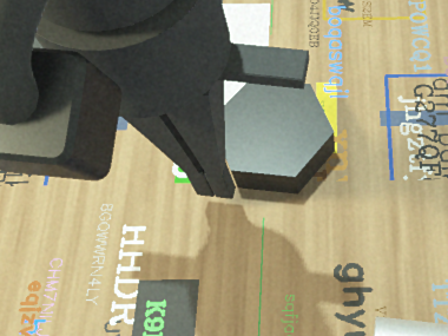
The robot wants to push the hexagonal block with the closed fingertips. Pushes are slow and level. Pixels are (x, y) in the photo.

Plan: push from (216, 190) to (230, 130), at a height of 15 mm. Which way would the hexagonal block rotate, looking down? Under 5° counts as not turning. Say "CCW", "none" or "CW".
CW
